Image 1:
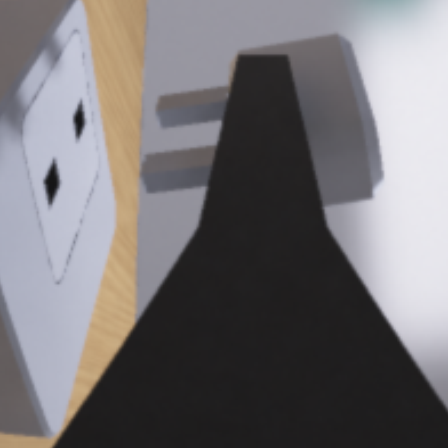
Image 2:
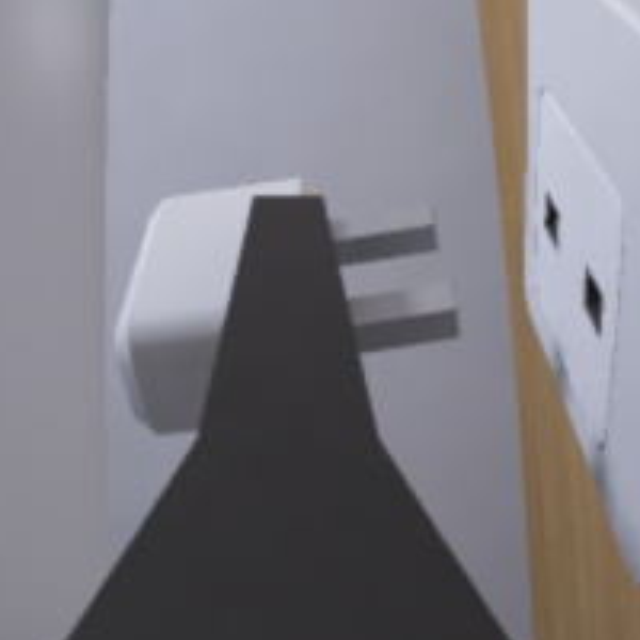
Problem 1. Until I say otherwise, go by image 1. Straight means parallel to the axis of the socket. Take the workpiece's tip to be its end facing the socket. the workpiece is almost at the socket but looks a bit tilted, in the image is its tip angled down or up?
its tip is angled down.

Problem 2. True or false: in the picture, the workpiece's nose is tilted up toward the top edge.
False

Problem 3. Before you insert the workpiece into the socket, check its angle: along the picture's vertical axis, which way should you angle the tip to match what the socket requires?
Up

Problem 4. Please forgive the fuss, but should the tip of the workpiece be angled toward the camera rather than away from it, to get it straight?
Yes

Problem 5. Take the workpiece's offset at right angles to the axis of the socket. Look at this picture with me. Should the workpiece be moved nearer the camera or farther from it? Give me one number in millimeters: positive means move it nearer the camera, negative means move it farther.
+1 mm

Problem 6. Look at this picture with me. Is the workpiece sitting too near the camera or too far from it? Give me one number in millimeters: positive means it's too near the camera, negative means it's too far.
-1 mm

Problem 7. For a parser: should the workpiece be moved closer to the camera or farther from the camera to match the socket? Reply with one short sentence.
It should be moved closer to the camera.

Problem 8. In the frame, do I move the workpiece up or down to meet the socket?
down

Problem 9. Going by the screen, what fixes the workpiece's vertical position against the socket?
Bring it lower

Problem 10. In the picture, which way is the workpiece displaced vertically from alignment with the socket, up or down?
Up
